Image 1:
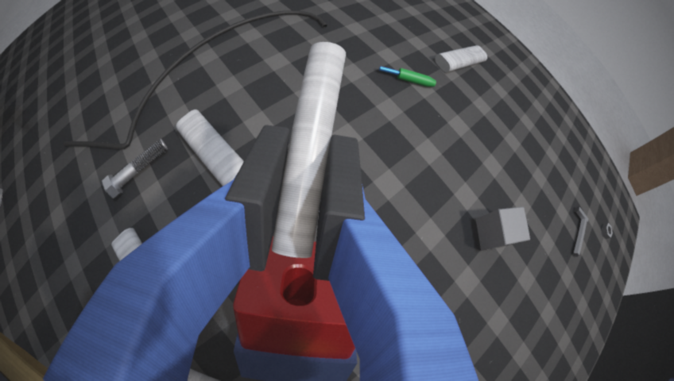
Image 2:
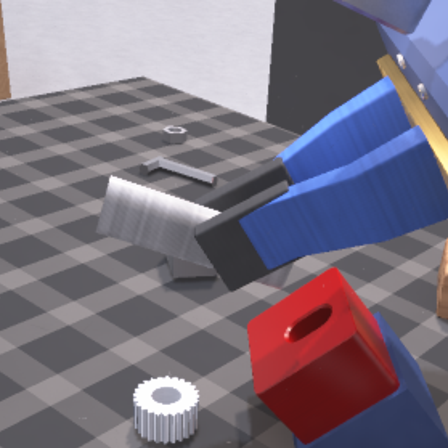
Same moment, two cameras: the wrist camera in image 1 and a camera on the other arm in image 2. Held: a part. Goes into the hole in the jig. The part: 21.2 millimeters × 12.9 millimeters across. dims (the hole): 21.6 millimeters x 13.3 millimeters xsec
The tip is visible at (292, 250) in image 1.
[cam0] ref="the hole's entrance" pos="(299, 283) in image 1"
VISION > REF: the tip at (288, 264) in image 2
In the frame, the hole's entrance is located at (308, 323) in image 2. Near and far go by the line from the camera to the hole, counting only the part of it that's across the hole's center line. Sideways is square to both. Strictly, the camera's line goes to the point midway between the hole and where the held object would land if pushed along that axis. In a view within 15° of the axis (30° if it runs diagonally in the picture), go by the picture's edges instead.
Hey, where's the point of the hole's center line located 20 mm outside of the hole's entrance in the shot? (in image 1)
(303, 250)
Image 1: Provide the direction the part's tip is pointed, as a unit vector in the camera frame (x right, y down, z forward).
[-0.16, 0.98, -0.07]
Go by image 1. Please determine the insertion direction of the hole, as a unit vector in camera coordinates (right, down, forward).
[-0.17, 0.85, 0.50]
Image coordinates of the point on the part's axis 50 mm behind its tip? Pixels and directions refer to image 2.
(158, 222)
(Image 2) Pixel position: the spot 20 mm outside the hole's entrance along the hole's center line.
(279, 288)
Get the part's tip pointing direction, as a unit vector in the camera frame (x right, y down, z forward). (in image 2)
[0.92, 0.25, 0.31]
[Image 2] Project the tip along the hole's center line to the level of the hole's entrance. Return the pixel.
(329, 315)
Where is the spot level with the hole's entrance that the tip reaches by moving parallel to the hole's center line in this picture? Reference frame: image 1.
(287, 301)
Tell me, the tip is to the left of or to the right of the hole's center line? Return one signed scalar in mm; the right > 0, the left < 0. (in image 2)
8.7
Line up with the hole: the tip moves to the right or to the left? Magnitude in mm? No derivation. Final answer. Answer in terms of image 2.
Left, 8.7 mm
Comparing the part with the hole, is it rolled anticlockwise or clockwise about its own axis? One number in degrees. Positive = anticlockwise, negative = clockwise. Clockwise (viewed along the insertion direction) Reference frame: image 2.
-1
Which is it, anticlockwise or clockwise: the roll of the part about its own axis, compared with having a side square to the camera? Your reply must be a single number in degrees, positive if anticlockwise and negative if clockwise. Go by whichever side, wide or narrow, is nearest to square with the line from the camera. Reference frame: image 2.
-25
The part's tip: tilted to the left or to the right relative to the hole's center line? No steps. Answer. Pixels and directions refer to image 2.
Right
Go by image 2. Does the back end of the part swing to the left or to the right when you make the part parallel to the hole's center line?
Right
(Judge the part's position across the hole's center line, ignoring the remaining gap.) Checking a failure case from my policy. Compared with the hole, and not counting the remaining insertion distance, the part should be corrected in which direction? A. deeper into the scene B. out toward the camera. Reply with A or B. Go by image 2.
A
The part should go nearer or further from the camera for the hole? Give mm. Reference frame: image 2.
Further, 6.1 mm.
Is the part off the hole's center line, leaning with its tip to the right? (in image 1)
No
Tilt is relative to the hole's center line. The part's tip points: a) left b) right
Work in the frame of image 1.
a
